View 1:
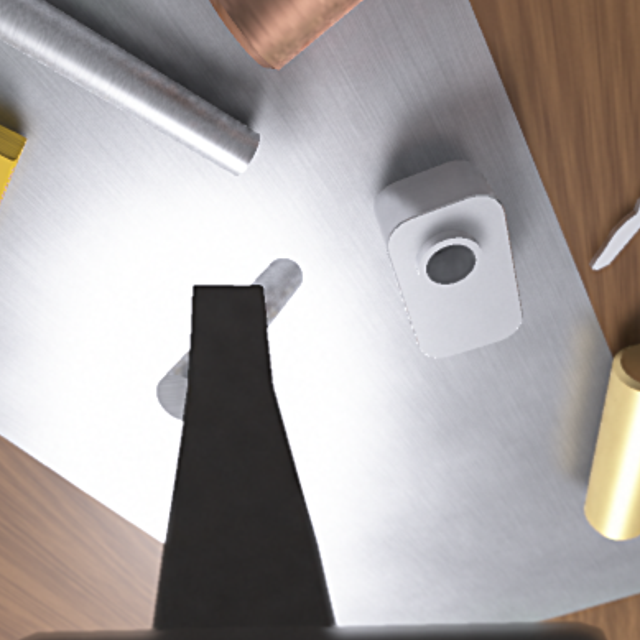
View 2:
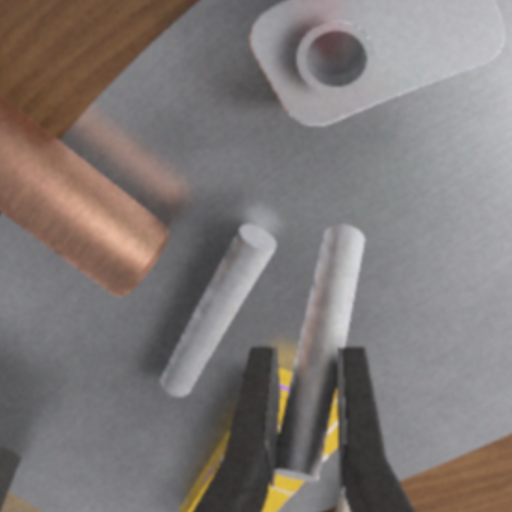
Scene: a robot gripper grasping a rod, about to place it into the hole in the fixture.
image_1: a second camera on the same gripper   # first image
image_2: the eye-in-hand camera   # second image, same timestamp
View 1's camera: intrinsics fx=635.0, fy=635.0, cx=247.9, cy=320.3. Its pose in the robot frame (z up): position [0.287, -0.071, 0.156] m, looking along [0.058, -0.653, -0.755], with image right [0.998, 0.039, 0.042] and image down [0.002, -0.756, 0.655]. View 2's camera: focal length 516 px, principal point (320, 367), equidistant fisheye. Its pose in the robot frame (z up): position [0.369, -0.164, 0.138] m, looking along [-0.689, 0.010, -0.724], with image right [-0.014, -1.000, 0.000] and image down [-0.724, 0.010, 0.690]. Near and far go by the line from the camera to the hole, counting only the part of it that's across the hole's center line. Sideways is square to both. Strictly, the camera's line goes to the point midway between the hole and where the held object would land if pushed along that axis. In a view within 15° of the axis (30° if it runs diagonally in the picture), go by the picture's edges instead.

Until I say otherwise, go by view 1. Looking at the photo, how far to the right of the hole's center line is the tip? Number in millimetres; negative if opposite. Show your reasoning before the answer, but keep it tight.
Tip at (285, 275), hole at (450, 265)
Gap along the axis ≈ 2.4 mm
Pushed straight in, it lands at (284, 269)
Its miss has a component of 160.5 px left
Scale that way ≈ 3.88 px/mm
Offset = 160.5 / 3.88 = 41.4 mm
Final answer: -41.4

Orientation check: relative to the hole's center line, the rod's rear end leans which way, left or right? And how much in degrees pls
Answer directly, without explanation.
Left, 18 degrees

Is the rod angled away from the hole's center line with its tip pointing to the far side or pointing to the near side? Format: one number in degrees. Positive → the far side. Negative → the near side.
+21
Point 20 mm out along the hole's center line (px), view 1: (474, 313)
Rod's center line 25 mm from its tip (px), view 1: (249, 316)
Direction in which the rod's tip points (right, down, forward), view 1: [0.37, -0.43, 0.82]
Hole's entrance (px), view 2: (336, 59)
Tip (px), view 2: (344, 236)
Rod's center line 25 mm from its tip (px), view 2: (325, 324)
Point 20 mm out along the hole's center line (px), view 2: (339, 75)
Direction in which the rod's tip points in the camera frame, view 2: [0.19, -0.91, 0.36]
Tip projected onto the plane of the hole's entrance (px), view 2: (344, 232)
